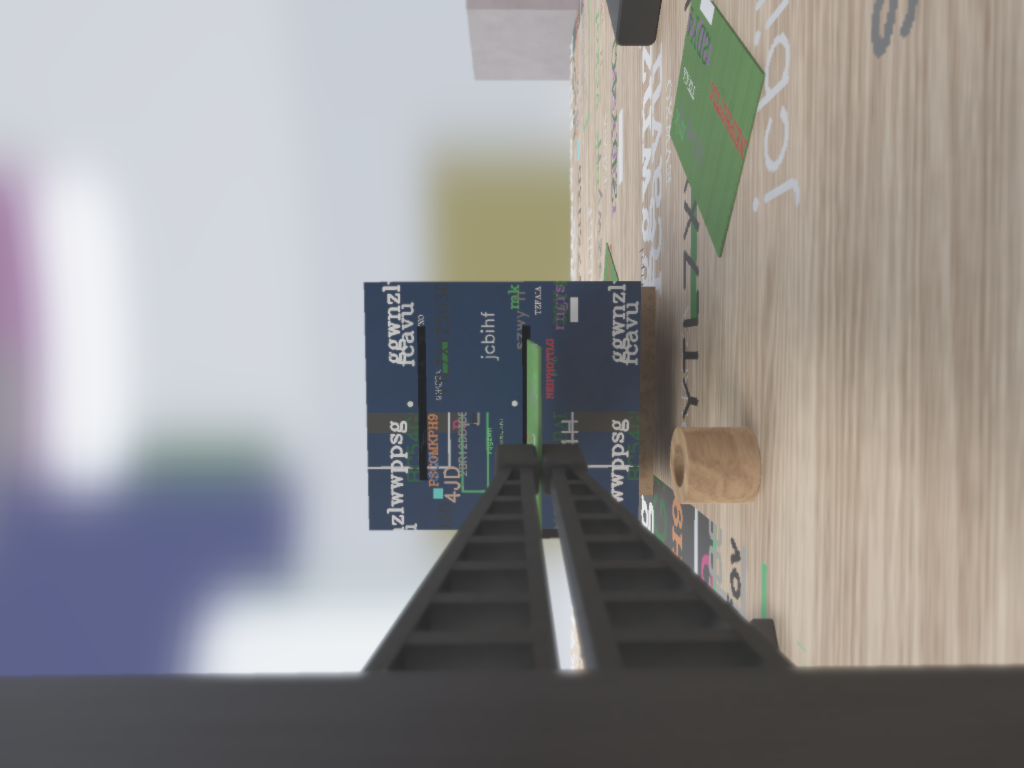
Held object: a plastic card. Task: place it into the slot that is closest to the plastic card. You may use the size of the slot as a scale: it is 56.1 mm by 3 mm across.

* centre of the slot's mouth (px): (526, 403)
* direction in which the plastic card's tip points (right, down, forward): [-0.01, -0.08, 1.00]
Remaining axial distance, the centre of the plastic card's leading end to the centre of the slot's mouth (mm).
Unclear when looking along the axis: probably 0 to 26 mm. A look from the side would settle it.
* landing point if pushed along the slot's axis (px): (527, 413)
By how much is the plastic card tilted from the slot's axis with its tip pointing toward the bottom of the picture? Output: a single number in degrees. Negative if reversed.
-0.1
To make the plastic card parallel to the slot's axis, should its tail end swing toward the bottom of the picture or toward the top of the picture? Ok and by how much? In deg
0.1 deg up
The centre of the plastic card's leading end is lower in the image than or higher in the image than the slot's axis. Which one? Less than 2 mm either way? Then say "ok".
lower
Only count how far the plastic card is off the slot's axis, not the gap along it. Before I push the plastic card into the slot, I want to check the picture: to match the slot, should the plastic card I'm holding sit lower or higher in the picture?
higher
